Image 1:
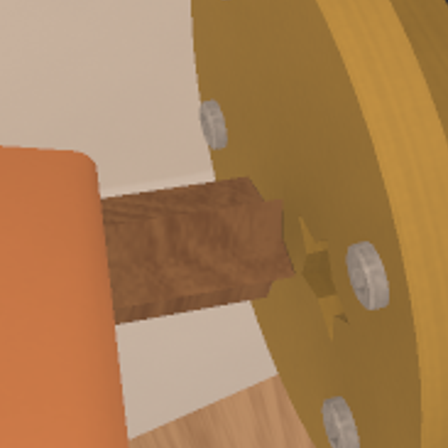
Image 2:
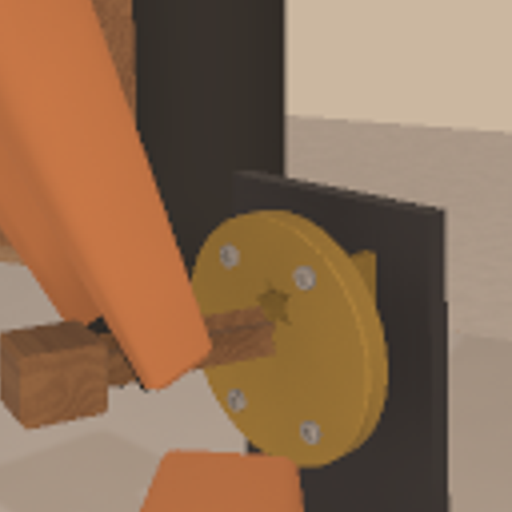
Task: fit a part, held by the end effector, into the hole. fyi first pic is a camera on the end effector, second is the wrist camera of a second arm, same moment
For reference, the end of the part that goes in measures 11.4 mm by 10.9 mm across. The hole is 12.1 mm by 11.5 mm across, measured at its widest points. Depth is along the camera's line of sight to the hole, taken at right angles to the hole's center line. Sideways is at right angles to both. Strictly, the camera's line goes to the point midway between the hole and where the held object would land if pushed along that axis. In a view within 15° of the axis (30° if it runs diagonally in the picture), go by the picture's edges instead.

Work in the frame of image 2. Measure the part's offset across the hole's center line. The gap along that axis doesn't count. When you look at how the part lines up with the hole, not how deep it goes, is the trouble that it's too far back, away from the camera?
Yes

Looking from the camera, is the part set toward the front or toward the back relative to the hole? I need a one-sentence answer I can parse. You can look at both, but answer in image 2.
It is set toward the back.

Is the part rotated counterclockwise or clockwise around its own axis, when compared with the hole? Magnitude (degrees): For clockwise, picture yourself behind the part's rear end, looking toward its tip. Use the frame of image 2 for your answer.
Clockwise, 2 deg

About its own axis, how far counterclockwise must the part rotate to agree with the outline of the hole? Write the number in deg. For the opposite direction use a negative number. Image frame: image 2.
2

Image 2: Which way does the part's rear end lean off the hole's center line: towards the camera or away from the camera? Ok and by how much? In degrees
Away, 10 deg

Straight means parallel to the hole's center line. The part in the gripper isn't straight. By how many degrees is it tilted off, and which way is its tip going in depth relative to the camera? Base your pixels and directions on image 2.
10°, tip toward the camera
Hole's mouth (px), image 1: x=321, y=278
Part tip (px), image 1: x=268, y=236
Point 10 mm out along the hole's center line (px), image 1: x=223, y=302
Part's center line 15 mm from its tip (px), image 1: x=130, y=258
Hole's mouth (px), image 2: x=274, y=304
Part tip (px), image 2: x=265, y=332
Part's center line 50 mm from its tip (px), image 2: x=54, y=372
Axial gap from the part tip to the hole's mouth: 3 mm
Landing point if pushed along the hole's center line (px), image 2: x=275, y=328
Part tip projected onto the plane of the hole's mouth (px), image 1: x=298, y=228

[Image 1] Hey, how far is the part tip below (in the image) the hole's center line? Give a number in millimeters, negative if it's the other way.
-5
